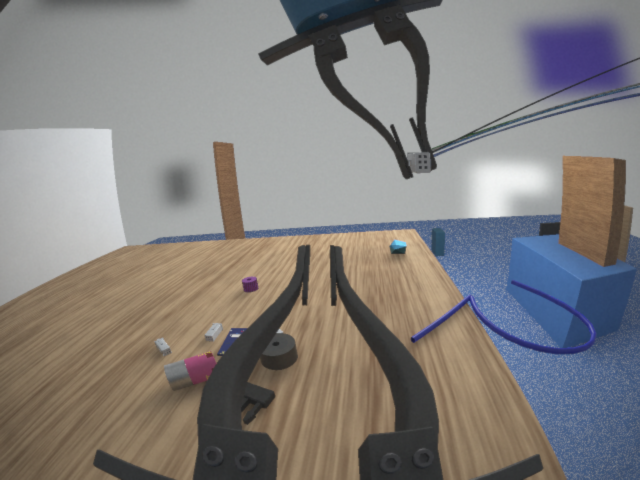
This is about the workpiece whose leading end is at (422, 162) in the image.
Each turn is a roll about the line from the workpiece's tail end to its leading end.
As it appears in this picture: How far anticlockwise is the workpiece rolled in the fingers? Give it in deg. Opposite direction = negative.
-17
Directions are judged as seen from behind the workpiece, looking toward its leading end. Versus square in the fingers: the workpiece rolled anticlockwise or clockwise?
anticlockwise
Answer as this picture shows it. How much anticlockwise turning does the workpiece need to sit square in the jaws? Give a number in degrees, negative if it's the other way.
17
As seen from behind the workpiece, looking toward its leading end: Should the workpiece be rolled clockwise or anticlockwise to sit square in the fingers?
clockwise
